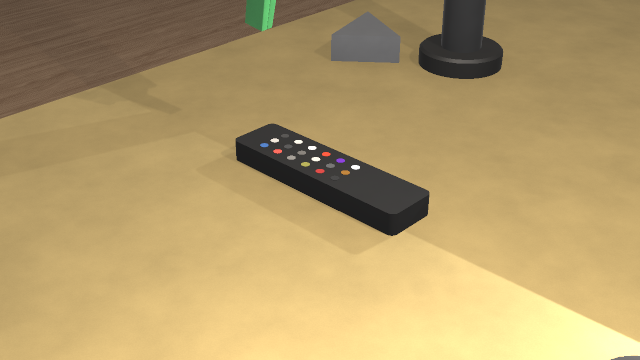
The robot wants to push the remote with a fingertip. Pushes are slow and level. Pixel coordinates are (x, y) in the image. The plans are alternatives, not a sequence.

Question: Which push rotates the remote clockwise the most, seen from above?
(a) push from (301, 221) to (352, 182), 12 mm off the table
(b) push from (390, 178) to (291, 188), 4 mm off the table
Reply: (b)
